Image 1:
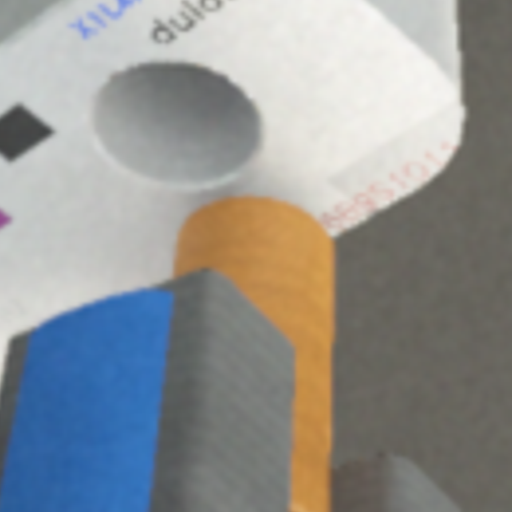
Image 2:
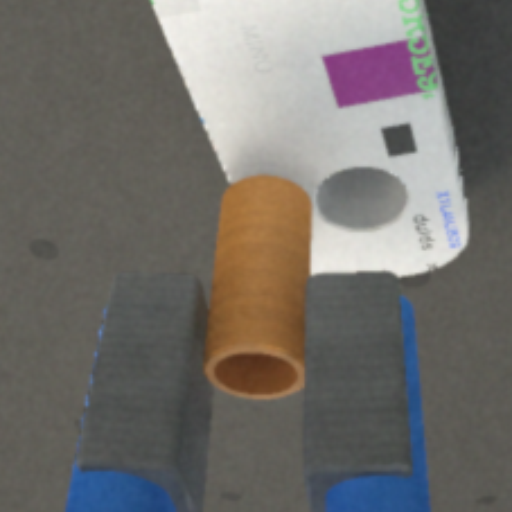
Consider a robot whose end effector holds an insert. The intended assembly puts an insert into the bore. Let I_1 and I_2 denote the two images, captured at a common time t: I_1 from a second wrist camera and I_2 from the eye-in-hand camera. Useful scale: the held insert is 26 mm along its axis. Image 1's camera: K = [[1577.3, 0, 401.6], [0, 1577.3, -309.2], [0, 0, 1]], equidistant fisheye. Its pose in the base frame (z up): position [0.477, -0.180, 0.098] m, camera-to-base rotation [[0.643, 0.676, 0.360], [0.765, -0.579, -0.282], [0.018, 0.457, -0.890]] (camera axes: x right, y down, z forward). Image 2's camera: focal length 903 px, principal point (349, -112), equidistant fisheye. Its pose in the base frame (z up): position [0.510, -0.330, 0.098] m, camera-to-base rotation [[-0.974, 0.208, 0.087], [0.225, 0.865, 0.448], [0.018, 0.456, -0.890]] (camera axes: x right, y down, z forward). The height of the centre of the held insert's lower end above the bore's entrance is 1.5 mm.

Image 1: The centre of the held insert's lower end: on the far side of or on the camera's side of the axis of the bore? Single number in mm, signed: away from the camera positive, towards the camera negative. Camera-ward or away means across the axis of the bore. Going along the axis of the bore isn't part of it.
10.5
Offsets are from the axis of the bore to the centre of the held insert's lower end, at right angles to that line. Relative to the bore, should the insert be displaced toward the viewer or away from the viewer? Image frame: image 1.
Toward the viewer
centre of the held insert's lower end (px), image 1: (254, 250)
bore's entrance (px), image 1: (175, 127)
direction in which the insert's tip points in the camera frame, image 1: [-0.02, -0.46, 0.89]
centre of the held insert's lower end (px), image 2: (267, 206)
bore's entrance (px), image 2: (361, 201)
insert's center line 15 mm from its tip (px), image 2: (260, 295)
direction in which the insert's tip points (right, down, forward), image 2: [-0.02, -0.46, 0.89]
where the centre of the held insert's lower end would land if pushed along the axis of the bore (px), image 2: (267, 198)
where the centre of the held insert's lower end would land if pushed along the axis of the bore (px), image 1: (255, 236)
